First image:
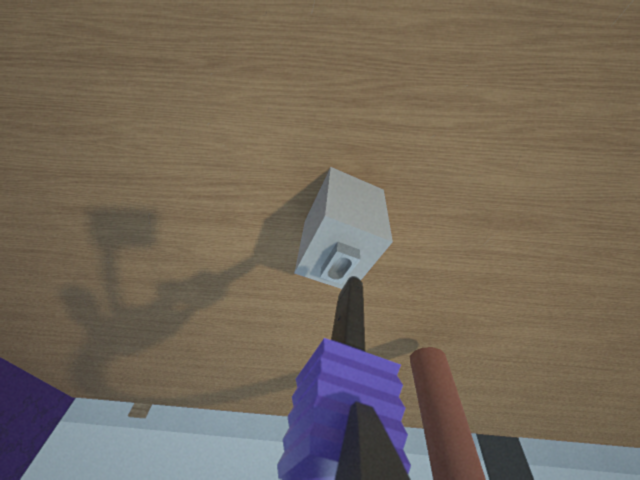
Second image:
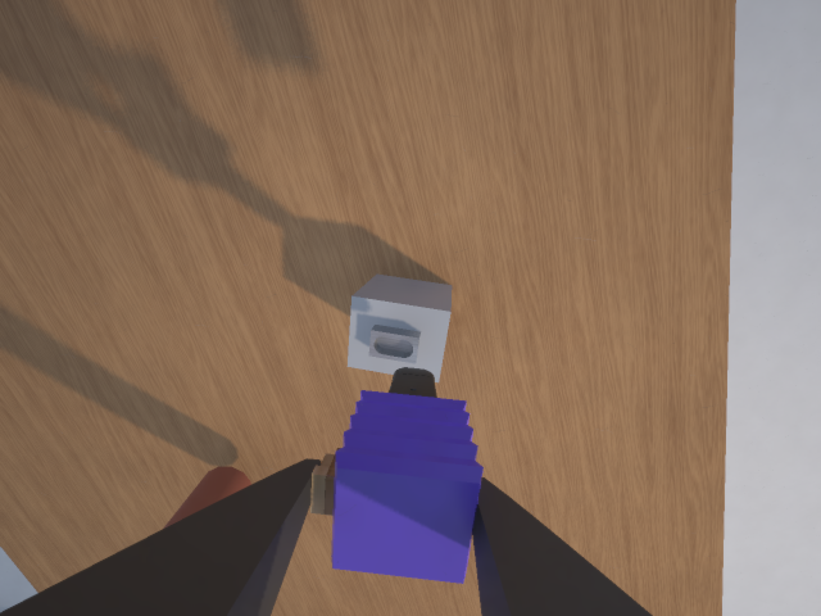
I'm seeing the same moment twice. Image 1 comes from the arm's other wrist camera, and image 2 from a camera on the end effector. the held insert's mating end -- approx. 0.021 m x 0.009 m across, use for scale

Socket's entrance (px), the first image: [339, 268]
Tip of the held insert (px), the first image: [350, 285]
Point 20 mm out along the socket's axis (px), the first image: [338, 292]
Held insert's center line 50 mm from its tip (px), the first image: [344, 366]
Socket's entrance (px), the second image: [393, 347]
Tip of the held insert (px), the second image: [414, 374]
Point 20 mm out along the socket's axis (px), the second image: [386, 363]
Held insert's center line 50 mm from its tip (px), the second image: [409, 432]
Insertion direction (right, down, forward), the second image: [0.13, -0.31, 0.94]
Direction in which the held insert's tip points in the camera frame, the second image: [0.04, -0.22, 0.97]
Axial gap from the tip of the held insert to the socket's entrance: 25 mm
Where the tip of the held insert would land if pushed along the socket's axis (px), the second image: [419, 352]
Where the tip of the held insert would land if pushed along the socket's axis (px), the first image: [350, 254]
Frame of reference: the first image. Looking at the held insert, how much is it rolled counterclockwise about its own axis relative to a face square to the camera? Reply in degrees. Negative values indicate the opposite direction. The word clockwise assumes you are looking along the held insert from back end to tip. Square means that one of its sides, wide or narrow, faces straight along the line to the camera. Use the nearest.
-21.7
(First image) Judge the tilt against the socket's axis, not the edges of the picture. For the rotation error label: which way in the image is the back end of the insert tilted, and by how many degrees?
Left, 3.2°
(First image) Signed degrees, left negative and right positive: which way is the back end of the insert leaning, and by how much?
-3.2°
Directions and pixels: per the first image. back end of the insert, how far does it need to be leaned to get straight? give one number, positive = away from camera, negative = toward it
+6.4°
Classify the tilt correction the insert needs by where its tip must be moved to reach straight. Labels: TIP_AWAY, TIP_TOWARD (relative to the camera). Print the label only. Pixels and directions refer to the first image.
TIP_TOWARD
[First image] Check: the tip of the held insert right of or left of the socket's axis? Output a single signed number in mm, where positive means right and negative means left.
7
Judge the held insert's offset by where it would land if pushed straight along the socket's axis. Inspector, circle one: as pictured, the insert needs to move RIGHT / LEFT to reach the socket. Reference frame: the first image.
Left
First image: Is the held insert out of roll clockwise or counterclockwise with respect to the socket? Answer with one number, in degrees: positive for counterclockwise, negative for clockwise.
2.3
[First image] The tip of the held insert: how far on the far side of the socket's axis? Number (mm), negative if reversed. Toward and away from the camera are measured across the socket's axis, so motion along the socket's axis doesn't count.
-14
